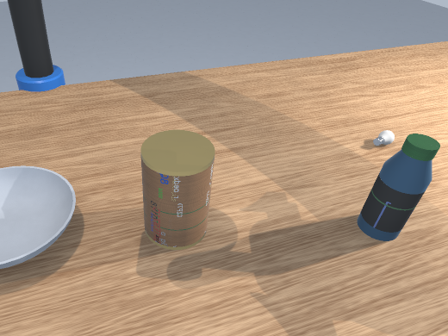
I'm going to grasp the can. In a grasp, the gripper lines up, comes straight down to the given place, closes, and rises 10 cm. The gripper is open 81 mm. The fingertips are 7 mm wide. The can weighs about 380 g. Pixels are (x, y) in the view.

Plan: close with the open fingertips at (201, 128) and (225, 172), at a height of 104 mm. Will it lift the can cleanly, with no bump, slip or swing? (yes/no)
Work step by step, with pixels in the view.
Way in: clear.
The fingers overlap it by 6 mm from their tips.
They meet a corner or a slope.
That's too steep for friction to hold.
Answer: no
